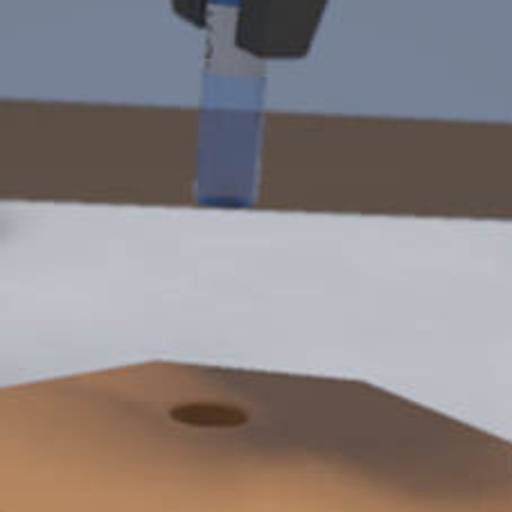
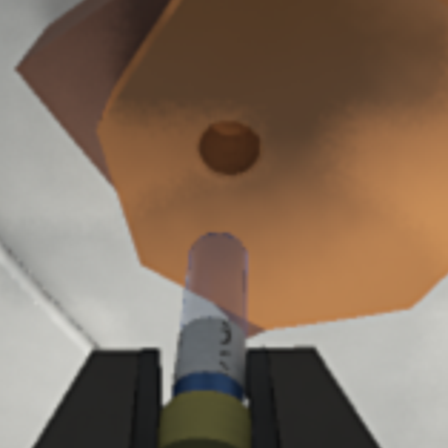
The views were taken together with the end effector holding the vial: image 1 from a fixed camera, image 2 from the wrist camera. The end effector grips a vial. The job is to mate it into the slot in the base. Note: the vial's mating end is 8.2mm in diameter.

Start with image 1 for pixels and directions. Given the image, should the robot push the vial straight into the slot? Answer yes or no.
Yes. It's lined up and straight, so push it straight in.

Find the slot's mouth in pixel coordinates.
(208, 412)

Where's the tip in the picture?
(225, 202)

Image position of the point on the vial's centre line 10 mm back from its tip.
(230, 128)

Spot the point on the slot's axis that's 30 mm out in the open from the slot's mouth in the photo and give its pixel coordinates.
(224, 200)

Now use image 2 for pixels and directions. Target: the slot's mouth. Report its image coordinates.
(229, 150)

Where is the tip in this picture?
(218, 253)

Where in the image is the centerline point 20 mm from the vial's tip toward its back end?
(211, 356)

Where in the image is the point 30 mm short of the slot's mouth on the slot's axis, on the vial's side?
(222, 257)

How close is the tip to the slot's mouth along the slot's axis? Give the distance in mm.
30 mm

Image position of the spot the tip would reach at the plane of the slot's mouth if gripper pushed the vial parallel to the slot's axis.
(226, 148)

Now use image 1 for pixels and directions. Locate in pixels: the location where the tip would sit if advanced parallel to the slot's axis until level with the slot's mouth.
(209, 411)

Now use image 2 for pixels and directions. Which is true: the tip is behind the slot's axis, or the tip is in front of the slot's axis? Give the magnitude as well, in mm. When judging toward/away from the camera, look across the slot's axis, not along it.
0 mm
